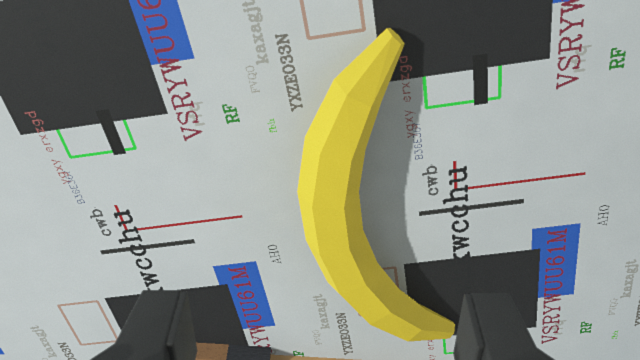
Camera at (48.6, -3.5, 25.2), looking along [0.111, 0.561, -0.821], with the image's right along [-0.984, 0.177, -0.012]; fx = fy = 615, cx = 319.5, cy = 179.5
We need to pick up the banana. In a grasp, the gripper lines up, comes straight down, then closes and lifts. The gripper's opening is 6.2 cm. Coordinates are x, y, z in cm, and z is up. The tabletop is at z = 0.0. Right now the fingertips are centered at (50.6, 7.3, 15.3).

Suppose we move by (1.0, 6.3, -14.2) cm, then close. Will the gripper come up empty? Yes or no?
No

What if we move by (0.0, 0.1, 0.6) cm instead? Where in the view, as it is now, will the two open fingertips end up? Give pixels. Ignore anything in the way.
(188, 346) and (463, 348)

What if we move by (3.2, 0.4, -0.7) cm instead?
(81, 324) and (327, 326)
